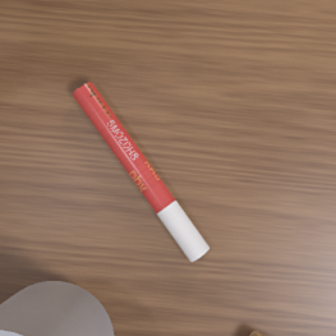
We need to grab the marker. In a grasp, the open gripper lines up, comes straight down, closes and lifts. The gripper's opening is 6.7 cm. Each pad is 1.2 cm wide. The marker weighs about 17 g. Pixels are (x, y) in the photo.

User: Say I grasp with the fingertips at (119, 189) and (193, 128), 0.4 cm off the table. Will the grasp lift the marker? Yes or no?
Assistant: Yes
